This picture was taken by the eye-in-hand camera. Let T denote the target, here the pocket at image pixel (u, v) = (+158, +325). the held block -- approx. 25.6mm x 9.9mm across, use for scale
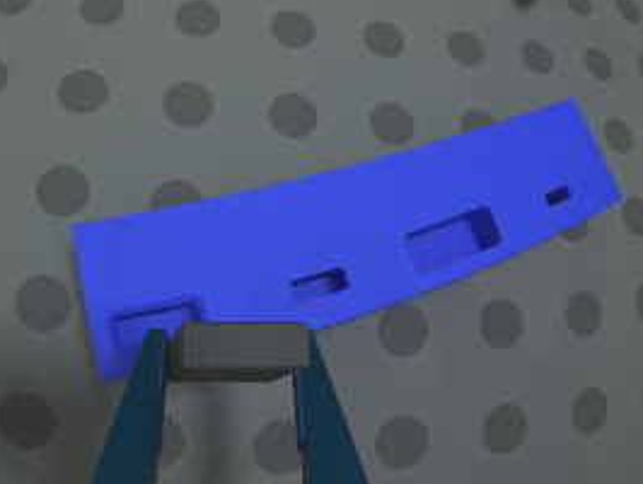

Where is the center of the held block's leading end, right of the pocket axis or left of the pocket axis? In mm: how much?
right, 15.1 mm
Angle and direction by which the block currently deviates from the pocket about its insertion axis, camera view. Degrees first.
15° clockwise
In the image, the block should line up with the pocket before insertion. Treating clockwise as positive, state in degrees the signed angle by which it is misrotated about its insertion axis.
+15°
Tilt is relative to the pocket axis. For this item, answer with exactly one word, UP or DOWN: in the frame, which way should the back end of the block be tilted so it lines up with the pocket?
DOWN
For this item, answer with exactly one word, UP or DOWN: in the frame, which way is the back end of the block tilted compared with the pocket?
UP
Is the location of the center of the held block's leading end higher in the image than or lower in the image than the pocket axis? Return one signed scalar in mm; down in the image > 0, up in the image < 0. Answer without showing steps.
12.8
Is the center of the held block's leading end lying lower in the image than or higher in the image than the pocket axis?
lower
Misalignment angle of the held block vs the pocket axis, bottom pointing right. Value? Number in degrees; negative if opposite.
-5
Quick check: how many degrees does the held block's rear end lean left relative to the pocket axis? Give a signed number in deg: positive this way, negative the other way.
-5
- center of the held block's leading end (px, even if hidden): (220, 363)
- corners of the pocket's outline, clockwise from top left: (110, 316), (196, 299), (205, 333), (118, 351)
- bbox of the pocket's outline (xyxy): [110, 299, 205, 351]
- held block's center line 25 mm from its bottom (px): (243, 347)
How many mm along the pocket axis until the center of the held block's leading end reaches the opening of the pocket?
Unclear when looking along the axis: about 35 to 54 mm. A side view would settle it.
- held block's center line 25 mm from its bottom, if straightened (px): (233, 359)
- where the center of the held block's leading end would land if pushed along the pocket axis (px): (207, 366)
